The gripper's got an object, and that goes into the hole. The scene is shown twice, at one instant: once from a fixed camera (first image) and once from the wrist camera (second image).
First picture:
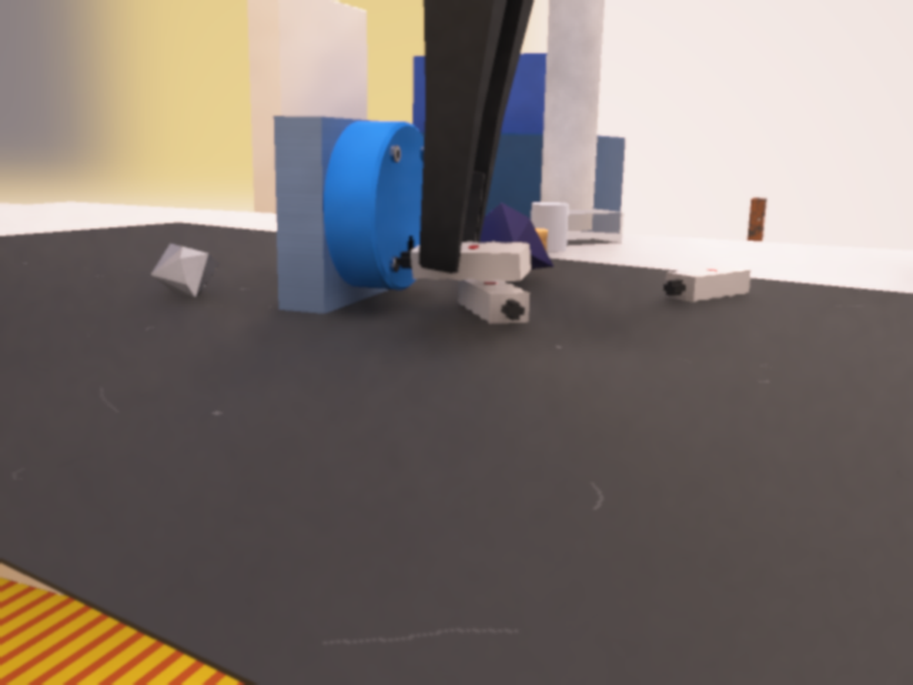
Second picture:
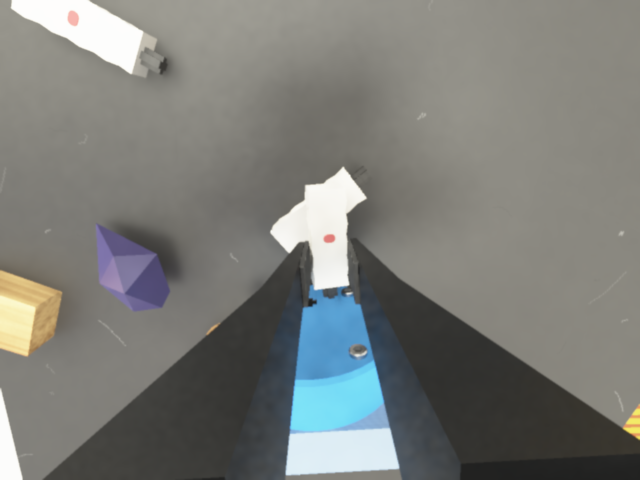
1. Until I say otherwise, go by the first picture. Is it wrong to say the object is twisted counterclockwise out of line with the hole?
No

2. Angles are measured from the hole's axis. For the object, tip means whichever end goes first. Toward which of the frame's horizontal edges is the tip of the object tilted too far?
Toward the bottom edge

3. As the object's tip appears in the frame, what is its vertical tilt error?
Tip tilted down

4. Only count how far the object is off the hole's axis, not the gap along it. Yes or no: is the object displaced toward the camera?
Yes

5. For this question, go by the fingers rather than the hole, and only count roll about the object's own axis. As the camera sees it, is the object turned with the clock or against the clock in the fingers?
against

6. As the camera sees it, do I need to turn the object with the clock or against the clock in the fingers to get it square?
with

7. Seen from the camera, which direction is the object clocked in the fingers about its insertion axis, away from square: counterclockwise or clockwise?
counterclockwise

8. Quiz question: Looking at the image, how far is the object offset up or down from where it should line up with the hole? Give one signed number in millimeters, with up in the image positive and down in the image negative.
-6.4 mm

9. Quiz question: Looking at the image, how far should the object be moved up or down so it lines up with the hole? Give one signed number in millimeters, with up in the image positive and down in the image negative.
+6.4 mm

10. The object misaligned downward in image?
Yes
